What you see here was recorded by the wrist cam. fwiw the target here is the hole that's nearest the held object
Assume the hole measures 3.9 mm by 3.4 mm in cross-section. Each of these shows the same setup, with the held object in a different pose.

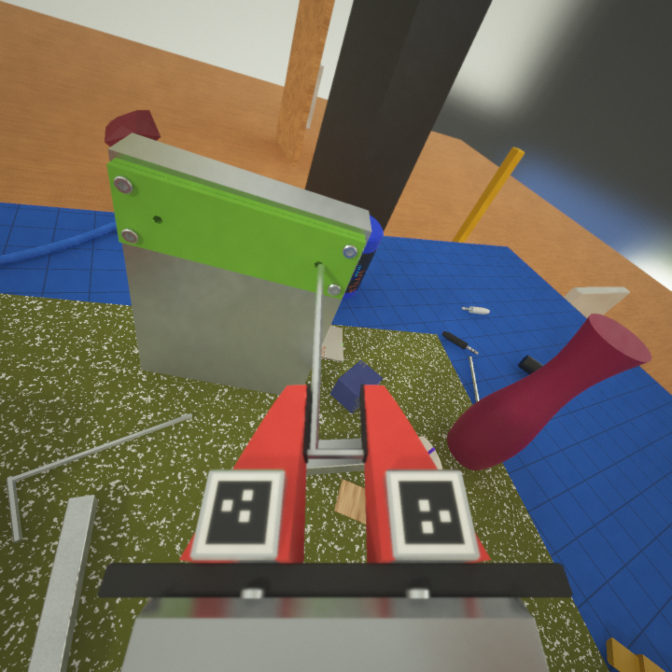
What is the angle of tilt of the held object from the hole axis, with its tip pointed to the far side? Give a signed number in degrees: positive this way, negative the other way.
-7
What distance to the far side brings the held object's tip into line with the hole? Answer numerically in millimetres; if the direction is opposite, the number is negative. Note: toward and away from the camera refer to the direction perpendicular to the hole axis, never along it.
0.8
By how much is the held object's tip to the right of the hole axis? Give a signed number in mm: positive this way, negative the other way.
1.1
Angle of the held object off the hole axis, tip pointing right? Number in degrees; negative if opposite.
-1
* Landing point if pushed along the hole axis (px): (321, 263)

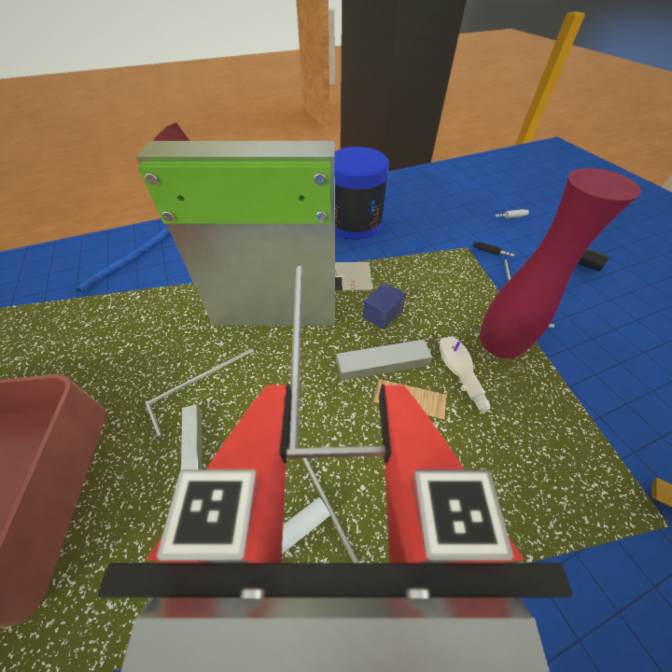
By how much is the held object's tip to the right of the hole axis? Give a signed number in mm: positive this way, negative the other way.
2.9
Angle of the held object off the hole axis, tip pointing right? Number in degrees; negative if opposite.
-3
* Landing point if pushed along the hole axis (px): (306, 198)

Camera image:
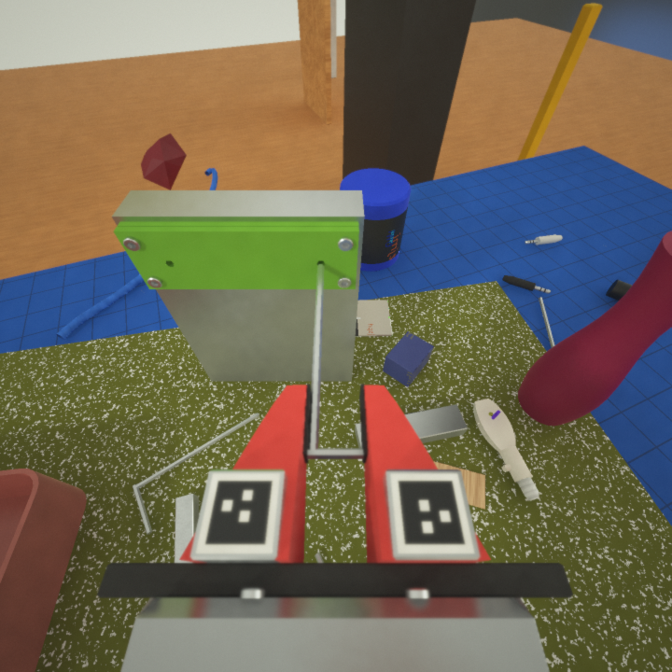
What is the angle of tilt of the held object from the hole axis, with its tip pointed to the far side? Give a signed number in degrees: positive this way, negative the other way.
0
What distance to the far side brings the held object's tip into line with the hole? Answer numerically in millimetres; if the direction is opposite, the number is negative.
0.0
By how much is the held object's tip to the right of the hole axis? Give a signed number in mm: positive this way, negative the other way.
0.0
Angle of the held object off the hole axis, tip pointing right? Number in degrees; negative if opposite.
0
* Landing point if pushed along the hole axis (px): (320, 264)

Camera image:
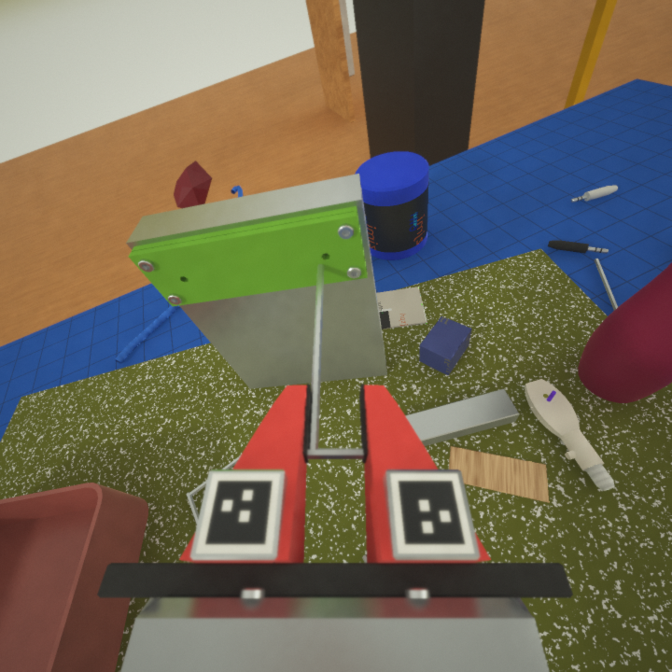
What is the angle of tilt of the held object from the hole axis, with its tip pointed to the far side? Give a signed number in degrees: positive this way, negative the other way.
0
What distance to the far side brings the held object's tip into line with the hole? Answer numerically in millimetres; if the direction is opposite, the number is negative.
-5.3
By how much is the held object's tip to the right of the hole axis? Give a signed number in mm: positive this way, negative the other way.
-2.1
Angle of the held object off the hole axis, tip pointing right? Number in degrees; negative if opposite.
0
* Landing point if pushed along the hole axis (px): (320, 265)

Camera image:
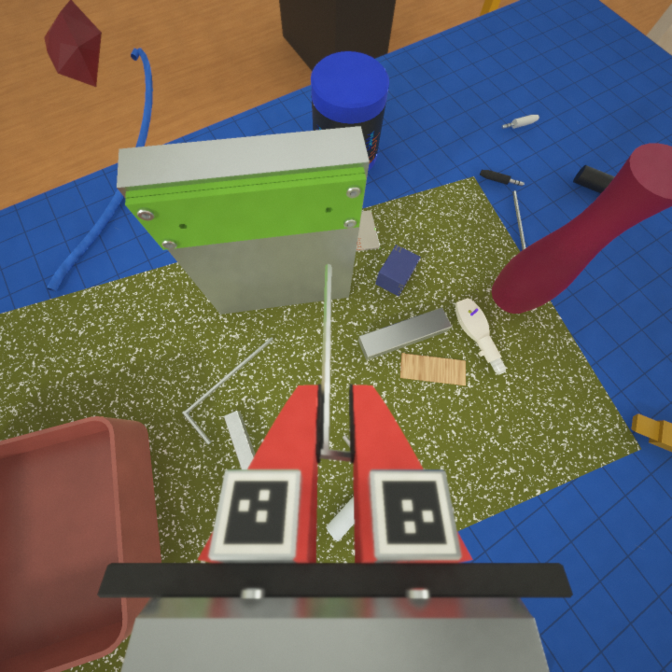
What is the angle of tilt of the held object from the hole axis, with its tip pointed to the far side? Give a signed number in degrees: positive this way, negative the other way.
20
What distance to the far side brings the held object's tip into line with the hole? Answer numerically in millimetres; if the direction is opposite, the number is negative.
0.7
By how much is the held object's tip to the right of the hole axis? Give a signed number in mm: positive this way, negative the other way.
-4.6
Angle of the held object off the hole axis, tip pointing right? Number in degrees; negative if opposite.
7
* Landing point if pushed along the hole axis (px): (319, 210)

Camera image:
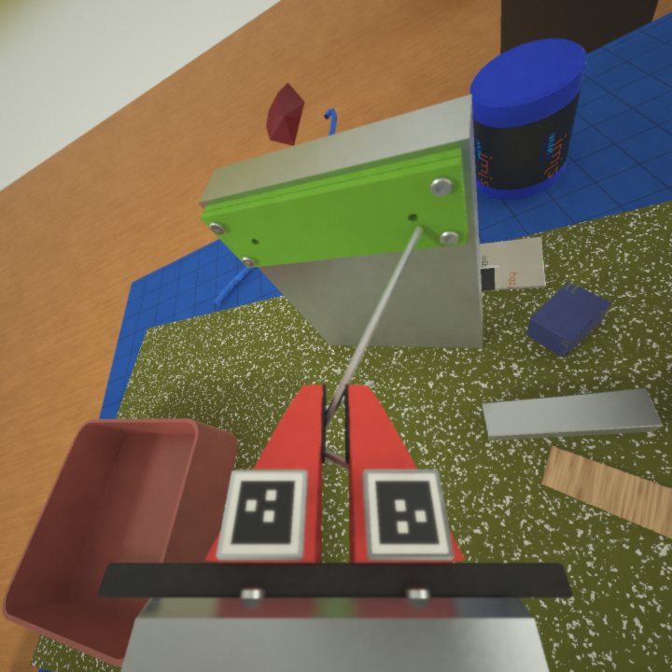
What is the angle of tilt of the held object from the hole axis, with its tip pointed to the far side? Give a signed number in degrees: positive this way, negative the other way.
-16
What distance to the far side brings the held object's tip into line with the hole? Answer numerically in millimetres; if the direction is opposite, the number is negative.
-3.7
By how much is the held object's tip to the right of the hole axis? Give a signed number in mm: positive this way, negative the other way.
2.5
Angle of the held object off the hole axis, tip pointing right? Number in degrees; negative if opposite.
17
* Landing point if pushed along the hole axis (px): (419, 226)
